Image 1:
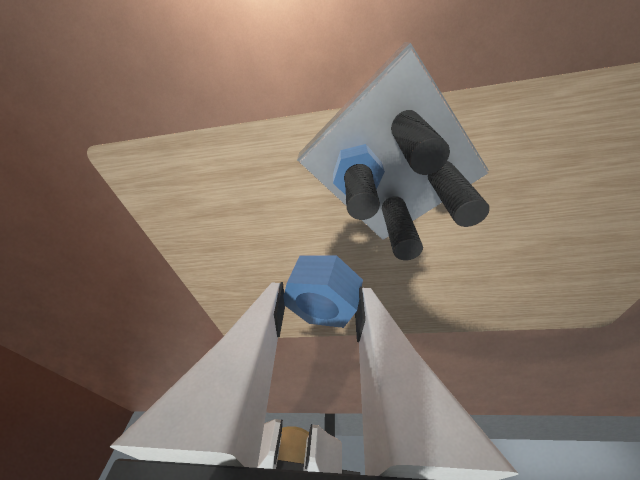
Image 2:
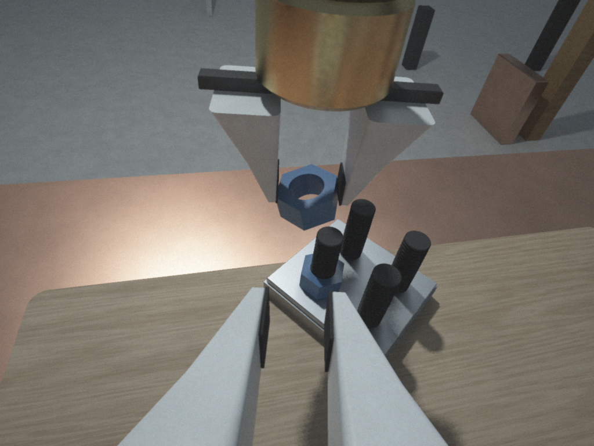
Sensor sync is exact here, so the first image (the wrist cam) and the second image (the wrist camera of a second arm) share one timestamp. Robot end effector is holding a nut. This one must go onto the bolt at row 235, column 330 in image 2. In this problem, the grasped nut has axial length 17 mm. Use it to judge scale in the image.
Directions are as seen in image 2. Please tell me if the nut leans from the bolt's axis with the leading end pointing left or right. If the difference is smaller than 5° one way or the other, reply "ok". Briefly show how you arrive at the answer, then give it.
Leading end at [309, 206]
10 mm back along its center line: [307, 195]
If it were straight, that would be at [311, 194]
The difference has a component of 3.7 px left
At about 1.74 px/mm, that's 3.7 / 1.74 = 2.1 mm
Its back end leans asin(2.1 / 10) = 12° that way, so its leading end points right
Answer: Right
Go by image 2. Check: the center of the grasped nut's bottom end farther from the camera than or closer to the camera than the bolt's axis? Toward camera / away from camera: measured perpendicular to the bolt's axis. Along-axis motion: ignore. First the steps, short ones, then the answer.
Image 2: leading end at [309, 206], bolt at [330, 235]
Image 1: leading end at [326, 277], bolt at [363, 207]
Let g be the gap along the axis, d the offset away from image 2's camera, and s the offset to the right in image 2
s ≈ -16.3 mm
In image 2 it looks 14.3 mm out along the axis: 0.68 g + 0.73 d + 0.03 s = 14.3
In image 1 it looks 31.3 mm out along the axis: 0.55 g - 0.74 d + 0.39 s = 31.3
Solving: g = 42.5 mm, d = -19.3 mm
Answer: Closer
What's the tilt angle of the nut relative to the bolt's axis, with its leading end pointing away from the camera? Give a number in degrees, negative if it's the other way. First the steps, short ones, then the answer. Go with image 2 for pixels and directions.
Leading end at [309, 206]
10 mm back along its center line: [307, 195]
If it were straight, that would be at [311, 194]
The difference has a component of 1.2 px closer to the camera
At about 1.16 px/mm, that's 1.2 / 1.16 = 1.0 mm
Its back end leans asin(1.0 / 10) = 6° that way, so its leading end points farther from the camera
Answer: +6
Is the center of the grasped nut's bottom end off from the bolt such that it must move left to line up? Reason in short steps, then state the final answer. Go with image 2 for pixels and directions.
Leading end at [309, 206], bolt at [330, 235]
Gap along the axis ≈ 42.6 mm
Pushed straight on, it lands at [303, 251]
Its miss has a component of 23.5 px left
Scale that way ≈ 1.44 px/mm
Offset = 23.5 / 1.44 = 16.3 mm
Answer: No
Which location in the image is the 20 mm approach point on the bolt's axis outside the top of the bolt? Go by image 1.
[366, 227]
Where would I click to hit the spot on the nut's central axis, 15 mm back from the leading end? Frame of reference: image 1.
[318, 302]
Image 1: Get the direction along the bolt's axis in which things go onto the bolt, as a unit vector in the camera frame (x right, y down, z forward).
[0.05, -0.65, 0.76]
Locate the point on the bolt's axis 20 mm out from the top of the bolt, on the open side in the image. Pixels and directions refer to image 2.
[334, 216]
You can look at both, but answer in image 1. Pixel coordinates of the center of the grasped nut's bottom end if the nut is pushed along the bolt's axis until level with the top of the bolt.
[328, 226]
